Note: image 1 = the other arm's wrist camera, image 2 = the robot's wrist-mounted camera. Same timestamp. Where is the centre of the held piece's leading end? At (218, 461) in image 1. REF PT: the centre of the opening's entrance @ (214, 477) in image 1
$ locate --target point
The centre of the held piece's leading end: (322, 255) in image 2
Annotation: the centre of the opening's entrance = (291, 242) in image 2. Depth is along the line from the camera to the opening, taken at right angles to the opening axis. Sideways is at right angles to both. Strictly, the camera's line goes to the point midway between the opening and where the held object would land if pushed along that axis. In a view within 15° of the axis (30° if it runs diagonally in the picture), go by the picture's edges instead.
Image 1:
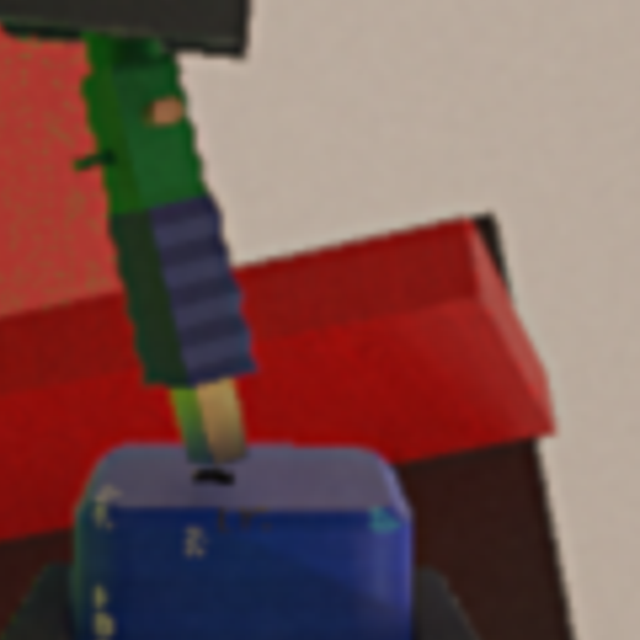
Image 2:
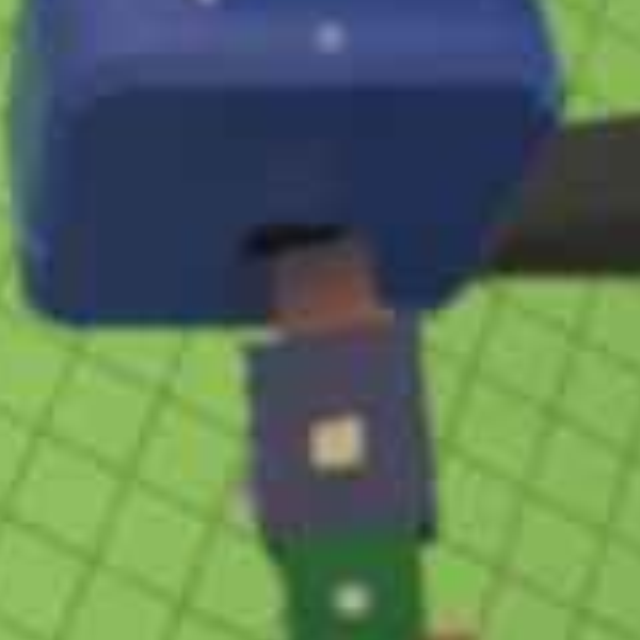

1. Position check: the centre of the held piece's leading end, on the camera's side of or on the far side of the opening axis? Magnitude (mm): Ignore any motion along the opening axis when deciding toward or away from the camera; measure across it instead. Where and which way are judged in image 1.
Camera's side, 1.6 mm

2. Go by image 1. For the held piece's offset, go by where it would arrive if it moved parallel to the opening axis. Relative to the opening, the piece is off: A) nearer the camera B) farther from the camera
A

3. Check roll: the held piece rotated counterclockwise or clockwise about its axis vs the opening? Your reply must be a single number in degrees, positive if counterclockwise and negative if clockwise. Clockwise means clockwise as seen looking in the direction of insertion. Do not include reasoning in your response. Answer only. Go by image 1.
22.2

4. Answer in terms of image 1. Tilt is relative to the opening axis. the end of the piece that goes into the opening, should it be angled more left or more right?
left

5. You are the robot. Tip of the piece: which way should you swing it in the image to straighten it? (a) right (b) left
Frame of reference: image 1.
b
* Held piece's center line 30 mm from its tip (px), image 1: (124, 56)
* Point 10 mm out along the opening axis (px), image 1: (216, 340)
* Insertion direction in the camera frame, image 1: [-0.01, 1.00, 0.04]
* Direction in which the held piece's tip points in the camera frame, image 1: [0.23, 0.97, 0.03]
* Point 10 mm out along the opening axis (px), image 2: (315, 368)
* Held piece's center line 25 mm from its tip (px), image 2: (357, 639)
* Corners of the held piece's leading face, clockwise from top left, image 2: (274, 254), (367, 236), (370, 256), (279, 274)
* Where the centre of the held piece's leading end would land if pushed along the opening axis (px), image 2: (318, 238)
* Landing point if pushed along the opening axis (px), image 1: (218, 480)
